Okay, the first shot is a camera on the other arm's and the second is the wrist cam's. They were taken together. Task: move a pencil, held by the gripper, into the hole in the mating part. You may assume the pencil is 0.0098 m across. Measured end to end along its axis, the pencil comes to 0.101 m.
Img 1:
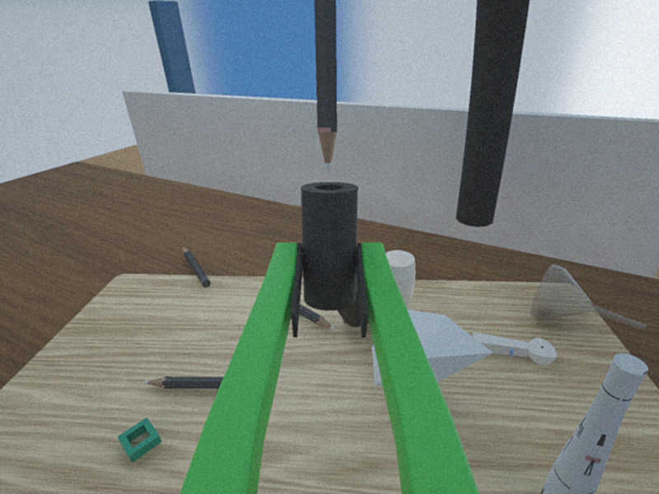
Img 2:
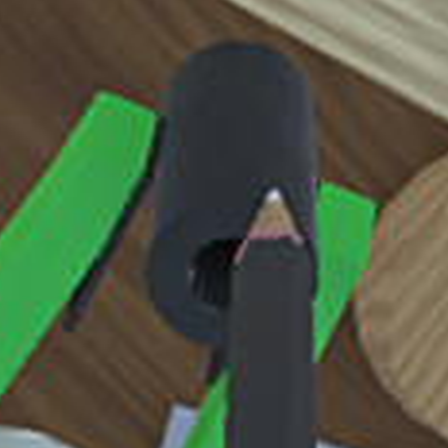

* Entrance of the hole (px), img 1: [329, 187]
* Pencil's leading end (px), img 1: [328, 172]
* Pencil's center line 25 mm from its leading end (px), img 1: [327, 114]
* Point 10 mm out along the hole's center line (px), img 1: [329, 162]
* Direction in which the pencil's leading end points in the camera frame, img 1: [0.01, 0.94, 0.33]
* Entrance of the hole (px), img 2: [232, 276]
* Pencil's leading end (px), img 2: [274, 194]
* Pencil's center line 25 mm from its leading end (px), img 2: [272, 289]
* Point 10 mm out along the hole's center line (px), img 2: [230, 314]
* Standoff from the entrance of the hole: 3.4 mm
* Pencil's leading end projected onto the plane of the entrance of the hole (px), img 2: [274, 181]
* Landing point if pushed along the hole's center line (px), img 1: [328, 180]

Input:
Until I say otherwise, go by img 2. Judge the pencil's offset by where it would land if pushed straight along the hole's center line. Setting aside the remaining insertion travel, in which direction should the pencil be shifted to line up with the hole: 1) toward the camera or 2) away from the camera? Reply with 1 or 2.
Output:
2

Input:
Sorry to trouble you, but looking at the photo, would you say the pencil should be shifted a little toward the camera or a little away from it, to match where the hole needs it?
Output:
away

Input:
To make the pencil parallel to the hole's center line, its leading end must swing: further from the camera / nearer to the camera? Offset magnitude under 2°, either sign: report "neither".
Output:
neither

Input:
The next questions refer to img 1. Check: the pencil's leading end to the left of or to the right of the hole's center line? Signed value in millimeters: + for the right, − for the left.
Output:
-0.6

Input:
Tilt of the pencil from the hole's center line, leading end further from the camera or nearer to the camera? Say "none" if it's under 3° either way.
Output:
none

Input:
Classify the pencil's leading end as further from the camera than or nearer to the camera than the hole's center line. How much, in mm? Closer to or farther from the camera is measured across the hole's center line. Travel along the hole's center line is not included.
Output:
15.3 mm further

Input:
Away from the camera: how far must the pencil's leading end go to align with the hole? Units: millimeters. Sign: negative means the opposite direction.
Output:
-15.3
